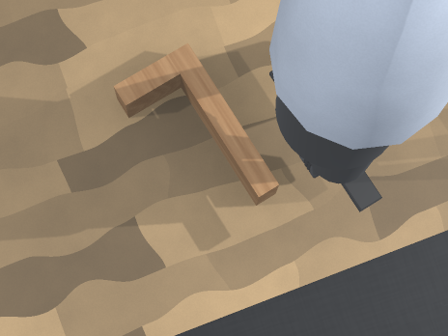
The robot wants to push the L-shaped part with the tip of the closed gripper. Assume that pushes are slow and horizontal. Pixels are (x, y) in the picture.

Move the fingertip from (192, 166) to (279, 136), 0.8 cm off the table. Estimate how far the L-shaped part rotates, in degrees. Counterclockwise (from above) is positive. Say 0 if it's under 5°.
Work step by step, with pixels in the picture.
In the picture, it goes mostly right.
The center of mass is at (202, 114).
The push's line passes below the center of mass.
Pushing right, below the center of mass, turns it counterclockwise.
Answer: 33
